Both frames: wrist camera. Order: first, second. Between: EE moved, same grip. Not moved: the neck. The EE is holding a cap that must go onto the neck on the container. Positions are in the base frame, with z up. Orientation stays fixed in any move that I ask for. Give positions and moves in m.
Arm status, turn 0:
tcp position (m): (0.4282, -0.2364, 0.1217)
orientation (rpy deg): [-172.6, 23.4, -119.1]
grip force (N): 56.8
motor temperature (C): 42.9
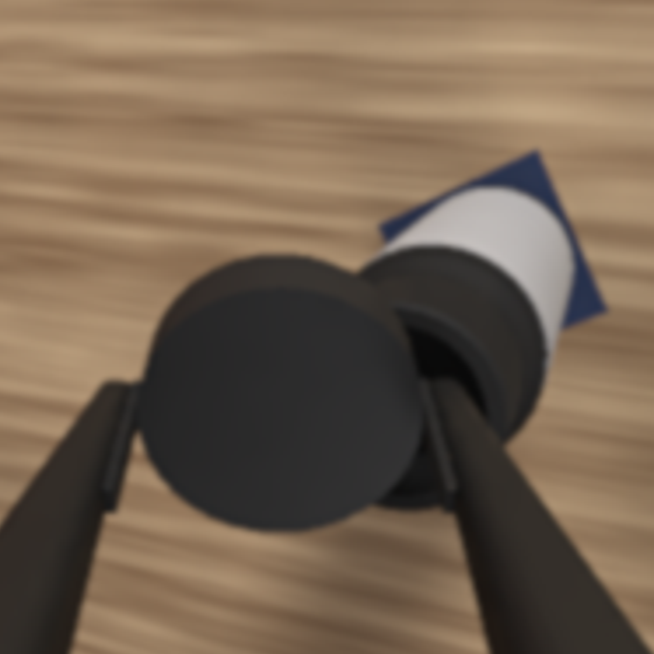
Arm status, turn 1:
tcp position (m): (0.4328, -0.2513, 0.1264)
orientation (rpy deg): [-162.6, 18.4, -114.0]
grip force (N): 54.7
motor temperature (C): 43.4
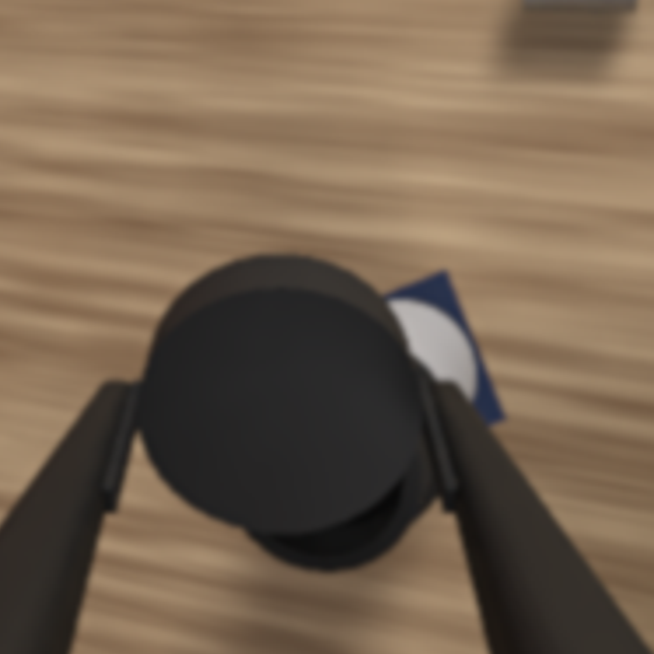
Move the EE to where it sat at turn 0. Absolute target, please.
(0.4282, -0.2364, 0.1217)
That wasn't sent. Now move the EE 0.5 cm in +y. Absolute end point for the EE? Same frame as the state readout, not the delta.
(0.4328, -0.2463, 0.1264)
